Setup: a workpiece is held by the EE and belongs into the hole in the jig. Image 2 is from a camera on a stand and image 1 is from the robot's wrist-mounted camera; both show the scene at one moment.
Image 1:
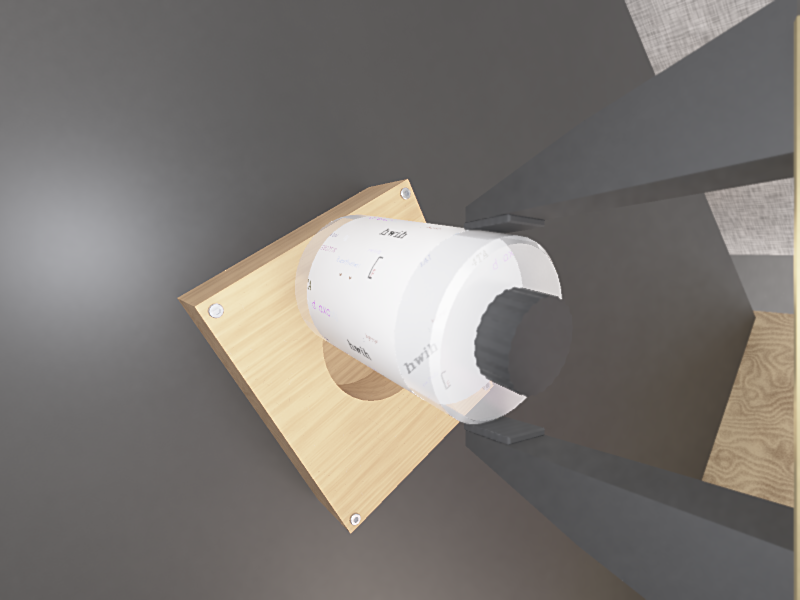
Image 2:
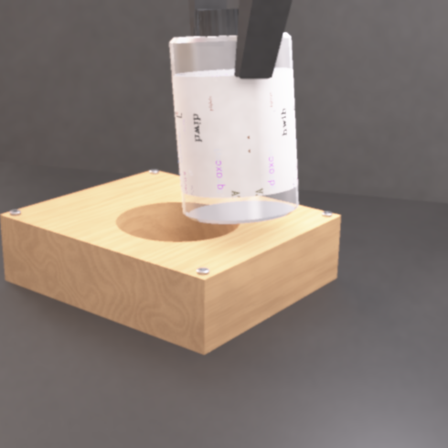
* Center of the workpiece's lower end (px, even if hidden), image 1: [353, 280]
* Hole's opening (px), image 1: [381, 337]
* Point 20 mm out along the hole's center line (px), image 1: [405, 344]
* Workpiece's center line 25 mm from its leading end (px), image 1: [386, 292]
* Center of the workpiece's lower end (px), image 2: [241, 211]
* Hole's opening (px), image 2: [178, 220]
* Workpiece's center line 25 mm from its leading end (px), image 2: [238, 162]
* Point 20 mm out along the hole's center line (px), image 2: [178, 184]
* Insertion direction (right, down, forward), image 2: [-0.04, 0.94, 0.35]
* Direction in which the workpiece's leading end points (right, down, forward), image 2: [0.04, 0.97, 0.25]
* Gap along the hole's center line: 12.0 mm
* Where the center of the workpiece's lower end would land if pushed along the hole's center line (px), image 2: [240, 233]
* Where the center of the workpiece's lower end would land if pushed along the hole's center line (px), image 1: [340, 279]

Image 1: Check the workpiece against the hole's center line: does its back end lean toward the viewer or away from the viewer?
Away

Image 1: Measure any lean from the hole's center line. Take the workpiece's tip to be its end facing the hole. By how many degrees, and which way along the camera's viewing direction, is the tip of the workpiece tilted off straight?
4° toward the camera

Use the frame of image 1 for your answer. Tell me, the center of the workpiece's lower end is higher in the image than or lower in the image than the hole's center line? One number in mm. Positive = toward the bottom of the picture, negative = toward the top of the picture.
-23.6

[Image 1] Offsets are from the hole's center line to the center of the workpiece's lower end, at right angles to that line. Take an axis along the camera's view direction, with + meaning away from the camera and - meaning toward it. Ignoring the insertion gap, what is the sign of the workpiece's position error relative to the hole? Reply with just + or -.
-

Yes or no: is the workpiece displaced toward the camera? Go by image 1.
Yes

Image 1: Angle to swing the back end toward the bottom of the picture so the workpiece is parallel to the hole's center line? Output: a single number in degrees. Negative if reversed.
-7

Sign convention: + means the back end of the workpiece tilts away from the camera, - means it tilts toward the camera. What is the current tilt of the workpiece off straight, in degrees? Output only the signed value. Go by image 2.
+6

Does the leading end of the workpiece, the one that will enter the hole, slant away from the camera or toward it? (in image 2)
toward
